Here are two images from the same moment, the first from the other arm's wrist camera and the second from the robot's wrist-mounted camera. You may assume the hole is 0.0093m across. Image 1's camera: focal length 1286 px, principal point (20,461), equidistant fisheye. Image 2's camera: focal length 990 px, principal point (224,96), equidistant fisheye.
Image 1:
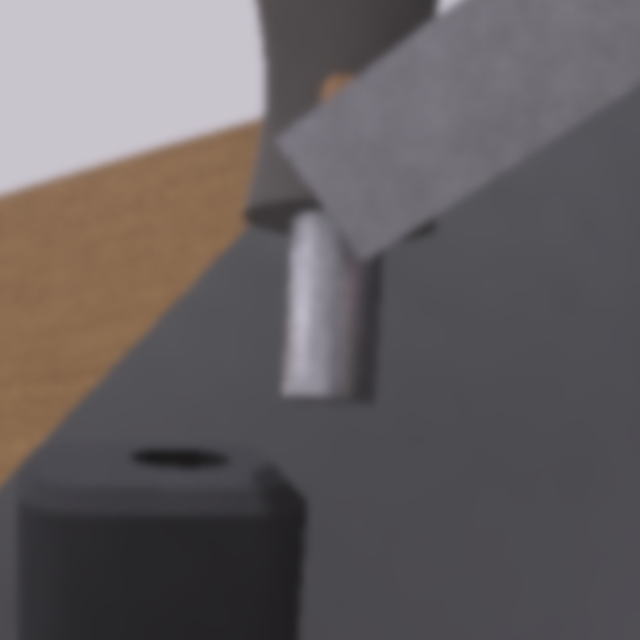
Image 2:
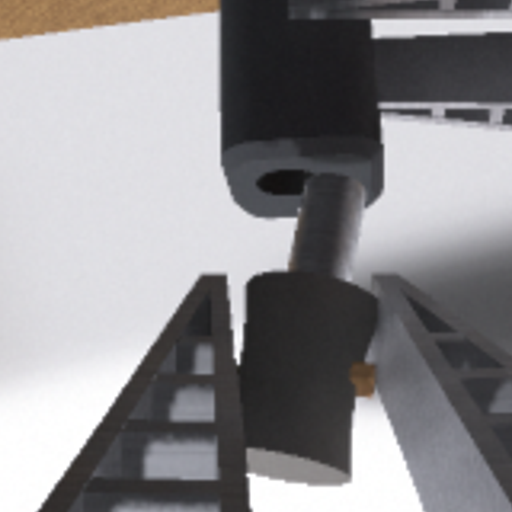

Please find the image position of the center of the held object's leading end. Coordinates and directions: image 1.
(329,400)

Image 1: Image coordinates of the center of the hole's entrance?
(180,458)

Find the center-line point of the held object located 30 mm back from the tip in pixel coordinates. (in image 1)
(345,70)

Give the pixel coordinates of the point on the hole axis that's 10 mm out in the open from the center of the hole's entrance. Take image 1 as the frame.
(183,349)

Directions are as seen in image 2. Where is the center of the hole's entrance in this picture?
(288,182)

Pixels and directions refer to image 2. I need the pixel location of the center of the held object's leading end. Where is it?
(336,187)

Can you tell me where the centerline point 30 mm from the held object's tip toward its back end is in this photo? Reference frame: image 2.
(291,409)

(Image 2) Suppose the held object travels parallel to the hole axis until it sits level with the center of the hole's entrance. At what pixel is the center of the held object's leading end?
(333,142)

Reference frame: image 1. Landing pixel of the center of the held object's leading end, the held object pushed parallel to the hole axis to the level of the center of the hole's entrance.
(324,475)

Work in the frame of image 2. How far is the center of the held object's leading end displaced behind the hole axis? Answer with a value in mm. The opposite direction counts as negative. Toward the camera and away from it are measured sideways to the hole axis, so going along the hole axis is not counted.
-12.2

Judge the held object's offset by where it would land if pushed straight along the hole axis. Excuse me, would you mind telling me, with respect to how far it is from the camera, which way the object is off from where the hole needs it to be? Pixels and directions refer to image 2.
Too near the camera

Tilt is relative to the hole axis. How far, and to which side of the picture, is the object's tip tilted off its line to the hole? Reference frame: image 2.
12.8° to the right

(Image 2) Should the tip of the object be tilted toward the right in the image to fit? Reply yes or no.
no

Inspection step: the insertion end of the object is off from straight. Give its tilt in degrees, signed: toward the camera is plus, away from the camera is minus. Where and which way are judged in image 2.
-3.7°

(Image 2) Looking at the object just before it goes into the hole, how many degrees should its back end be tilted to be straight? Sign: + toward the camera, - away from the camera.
-3.7°

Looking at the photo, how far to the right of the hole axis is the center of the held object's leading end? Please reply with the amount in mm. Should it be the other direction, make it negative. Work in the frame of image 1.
13.0
